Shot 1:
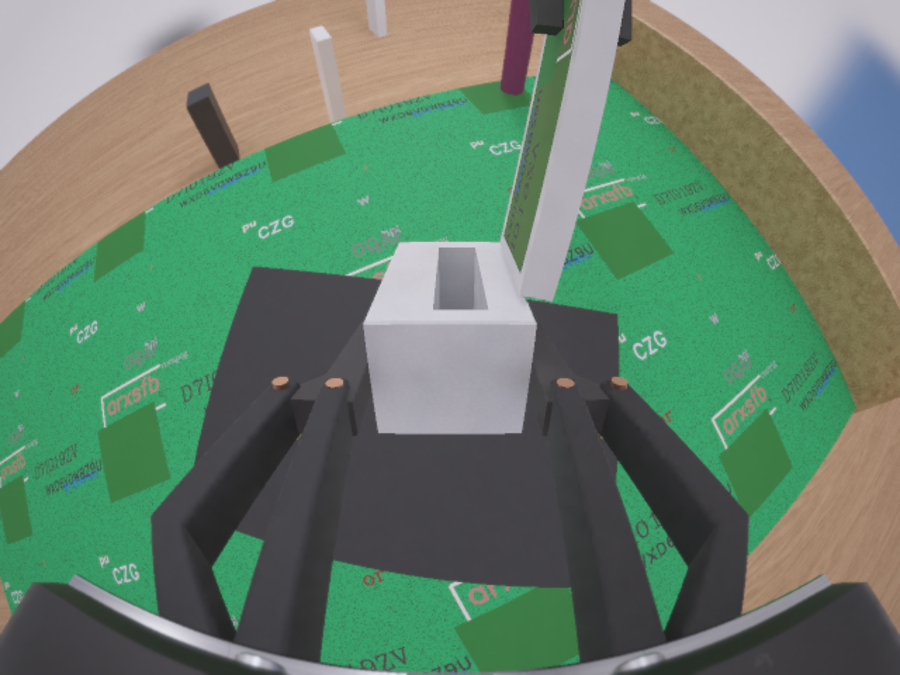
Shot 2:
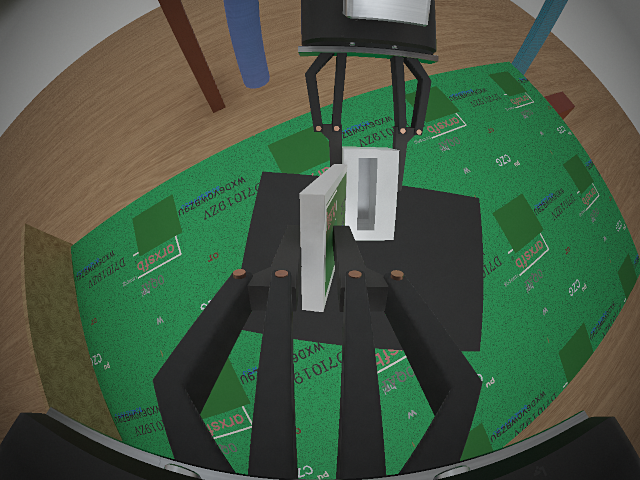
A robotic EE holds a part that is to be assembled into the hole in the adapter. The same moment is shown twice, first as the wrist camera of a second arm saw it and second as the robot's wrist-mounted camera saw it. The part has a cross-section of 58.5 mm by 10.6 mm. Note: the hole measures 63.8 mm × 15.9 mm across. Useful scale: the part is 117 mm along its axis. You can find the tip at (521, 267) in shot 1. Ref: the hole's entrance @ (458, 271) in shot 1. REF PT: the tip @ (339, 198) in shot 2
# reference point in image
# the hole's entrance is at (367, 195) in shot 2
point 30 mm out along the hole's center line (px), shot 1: (459, 189)
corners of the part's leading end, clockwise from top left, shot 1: (499, 243), (522, 248), (552, 302), (519, 295)
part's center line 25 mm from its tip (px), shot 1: (537, 202)
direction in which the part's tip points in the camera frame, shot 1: [-0.17, 0.86, 0.49]
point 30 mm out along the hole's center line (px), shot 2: (373, 204)
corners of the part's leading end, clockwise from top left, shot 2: (334, 163), (347, 164), (344, 231), (332, 230)
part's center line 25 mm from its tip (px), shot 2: (336, 205)
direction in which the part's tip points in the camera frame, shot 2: [0.17, -0.37, 0.91]
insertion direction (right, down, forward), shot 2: [0.00, -0.37, 0.93]
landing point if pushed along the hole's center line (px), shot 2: (339, 198)
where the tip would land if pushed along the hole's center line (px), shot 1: (521, 270)
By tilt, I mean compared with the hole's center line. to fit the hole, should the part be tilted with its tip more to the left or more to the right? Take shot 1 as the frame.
right
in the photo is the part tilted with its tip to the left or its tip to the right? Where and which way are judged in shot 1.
left
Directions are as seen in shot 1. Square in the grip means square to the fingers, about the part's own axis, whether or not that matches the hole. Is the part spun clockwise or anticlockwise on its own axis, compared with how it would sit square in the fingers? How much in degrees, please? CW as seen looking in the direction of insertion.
0 degrees
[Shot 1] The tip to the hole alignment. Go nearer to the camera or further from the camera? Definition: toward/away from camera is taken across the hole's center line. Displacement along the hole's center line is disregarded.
nearer
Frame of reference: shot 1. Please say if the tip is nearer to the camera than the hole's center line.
no
